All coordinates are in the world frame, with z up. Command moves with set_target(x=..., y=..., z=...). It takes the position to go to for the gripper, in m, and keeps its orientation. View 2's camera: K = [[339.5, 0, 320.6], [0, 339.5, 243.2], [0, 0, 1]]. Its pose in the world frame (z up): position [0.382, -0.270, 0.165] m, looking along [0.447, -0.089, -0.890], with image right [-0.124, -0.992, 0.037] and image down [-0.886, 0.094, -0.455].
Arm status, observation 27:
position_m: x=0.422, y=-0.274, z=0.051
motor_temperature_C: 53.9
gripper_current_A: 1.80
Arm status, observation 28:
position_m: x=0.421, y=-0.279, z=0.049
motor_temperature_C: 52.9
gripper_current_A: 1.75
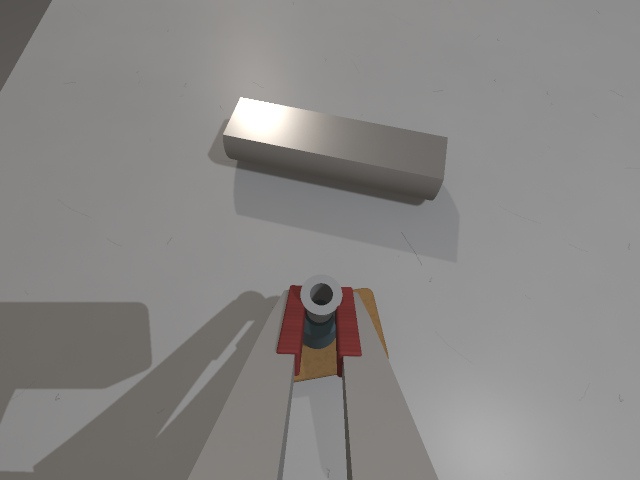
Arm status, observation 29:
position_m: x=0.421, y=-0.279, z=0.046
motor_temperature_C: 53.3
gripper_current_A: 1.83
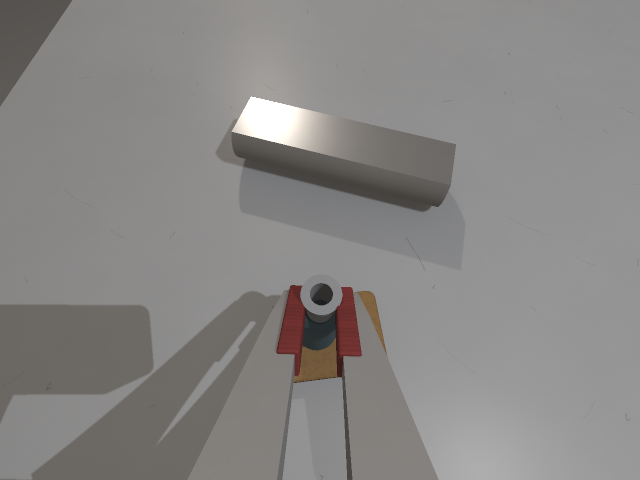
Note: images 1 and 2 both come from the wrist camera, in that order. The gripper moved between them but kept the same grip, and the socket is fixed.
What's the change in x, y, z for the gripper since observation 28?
x=0.000, y=0.000, z=-0.003
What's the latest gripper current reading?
1.83 A
